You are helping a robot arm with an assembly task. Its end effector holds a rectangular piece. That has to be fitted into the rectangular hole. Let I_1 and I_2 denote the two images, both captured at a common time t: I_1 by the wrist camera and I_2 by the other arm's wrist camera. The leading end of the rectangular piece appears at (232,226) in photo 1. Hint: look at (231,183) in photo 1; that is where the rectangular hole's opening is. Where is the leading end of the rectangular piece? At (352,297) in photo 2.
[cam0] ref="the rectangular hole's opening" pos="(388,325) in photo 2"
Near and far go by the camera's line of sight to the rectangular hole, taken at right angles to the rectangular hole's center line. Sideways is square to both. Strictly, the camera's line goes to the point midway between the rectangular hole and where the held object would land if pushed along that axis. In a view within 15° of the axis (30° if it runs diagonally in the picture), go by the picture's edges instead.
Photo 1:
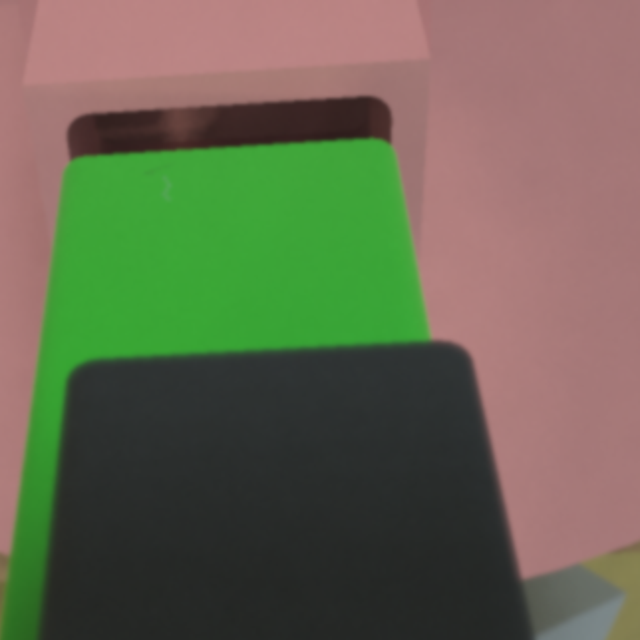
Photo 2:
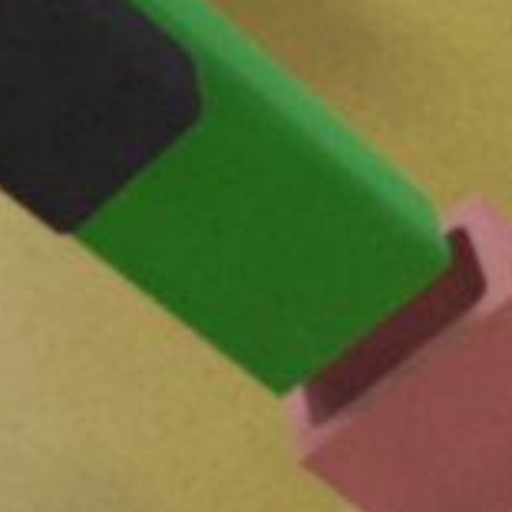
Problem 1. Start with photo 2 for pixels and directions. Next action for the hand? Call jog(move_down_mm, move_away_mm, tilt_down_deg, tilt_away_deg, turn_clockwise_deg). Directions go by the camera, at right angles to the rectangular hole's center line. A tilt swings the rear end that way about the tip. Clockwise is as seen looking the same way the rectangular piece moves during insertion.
jog(-0.1, 0.0, 0, 0, 0)
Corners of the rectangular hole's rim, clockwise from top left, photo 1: (62,114), (393,93), (387,247), (86,264)
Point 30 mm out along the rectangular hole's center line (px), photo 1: (242,587)
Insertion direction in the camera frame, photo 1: [0.00, -0.70, 0.71]
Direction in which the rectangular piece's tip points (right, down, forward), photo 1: [0.00, -0.70, 0.71]
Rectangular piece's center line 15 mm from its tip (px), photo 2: (218,186)
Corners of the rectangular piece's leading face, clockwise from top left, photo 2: (260,328), (428,191), (453,262), (276,404)
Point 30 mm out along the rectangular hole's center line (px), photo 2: (115,101)
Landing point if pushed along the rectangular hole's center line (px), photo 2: (388,326)
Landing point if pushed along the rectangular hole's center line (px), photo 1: (230,184)
